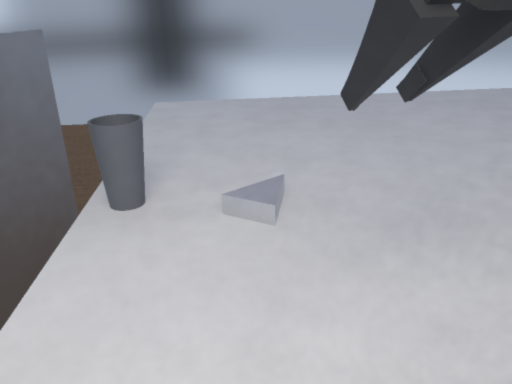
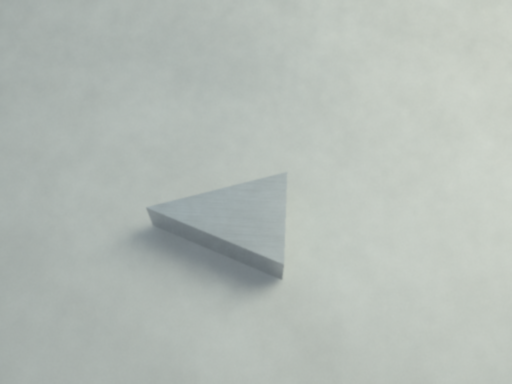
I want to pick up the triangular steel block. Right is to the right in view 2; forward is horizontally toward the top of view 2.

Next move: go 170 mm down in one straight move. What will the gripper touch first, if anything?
The table
